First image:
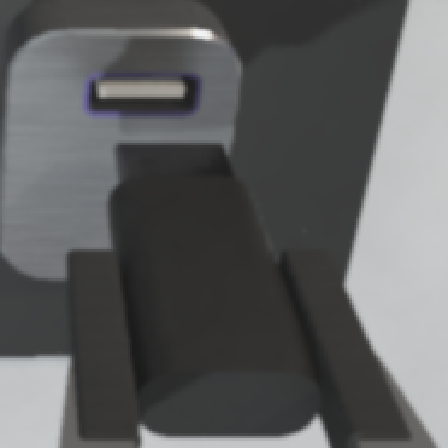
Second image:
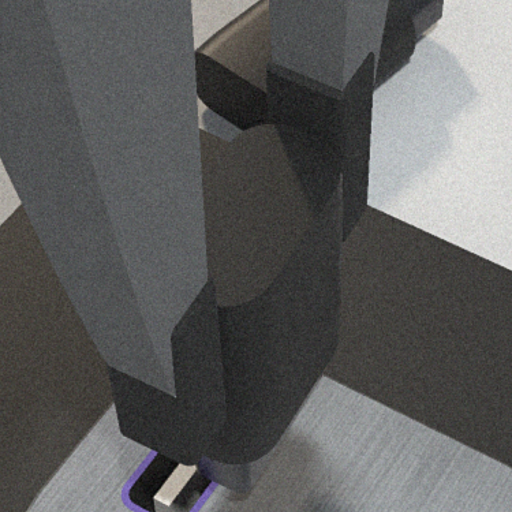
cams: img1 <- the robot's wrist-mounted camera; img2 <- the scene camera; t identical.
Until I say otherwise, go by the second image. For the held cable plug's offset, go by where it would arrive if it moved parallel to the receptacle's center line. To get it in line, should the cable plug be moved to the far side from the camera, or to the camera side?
To the far side from the camera, 1.3 mm.
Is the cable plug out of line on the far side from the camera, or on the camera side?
On the camera side, 1.3 mm.
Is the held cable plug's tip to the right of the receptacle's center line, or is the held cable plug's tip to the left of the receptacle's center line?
Right
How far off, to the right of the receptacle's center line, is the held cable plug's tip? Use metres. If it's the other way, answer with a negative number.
0.0085
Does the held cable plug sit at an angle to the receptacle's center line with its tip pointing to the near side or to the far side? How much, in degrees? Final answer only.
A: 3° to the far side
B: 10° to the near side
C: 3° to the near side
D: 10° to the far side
A
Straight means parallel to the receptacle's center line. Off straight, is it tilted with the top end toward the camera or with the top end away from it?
Top toward
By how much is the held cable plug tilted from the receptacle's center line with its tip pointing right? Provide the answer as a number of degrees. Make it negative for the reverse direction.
1
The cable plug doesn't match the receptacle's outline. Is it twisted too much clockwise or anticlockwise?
anticlockwise
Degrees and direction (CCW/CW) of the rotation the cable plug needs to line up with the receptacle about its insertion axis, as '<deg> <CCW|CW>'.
2 CW
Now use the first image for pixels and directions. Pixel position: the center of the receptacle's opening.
(142, 94)
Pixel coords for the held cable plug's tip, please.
(168, 158)
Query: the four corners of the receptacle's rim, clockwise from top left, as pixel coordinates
(89, 76), (199, 76), (194, 112), (86, 113)
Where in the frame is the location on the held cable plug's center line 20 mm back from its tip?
(190, 250)
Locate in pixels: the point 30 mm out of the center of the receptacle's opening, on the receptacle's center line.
(181, 219)
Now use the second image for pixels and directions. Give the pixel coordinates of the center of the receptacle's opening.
(196, 451)
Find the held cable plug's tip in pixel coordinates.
(260, 420)
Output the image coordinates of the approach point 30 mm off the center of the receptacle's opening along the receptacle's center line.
(184, 314)
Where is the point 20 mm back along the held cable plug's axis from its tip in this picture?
(255, 335)
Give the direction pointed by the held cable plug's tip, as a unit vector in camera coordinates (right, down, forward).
[-0.04, 0.54, 0.84]
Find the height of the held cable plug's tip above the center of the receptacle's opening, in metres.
0.0085 m
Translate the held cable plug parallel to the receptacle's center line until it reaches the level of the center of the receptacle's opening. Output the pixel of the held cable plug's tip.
(261, 455)
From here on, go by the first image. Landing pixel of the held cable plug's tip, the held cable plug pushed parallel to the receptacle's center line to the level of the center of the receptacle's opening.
(158, 126)
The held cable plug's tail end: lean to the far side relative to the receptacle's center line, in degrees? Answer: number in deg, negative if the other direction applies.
0
